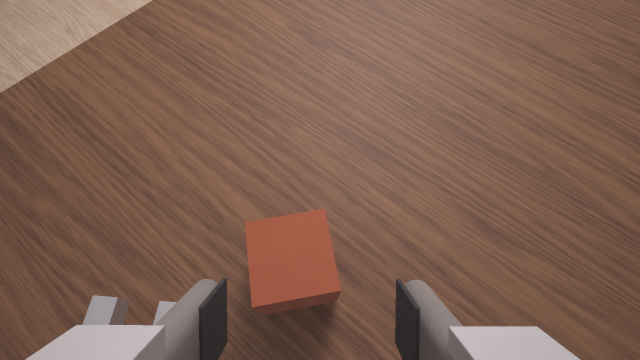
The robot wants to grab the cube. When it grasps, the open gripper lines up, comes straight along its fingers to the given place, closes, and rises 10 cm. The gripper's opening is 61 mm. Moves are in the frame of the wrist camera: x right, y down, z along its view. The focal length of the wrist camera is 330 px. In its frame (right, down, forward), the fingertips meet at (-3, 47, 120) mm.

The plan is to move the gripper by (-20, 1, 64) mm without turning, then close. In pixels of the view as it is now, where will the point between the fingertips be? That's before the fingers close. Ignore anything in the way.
(278, 265)

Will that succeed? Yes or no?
No

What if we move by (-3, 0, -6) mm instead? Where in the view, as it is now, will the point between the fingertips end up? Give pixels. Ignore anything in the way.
(303, 316)

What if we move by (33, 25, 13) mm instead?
(393, 359)
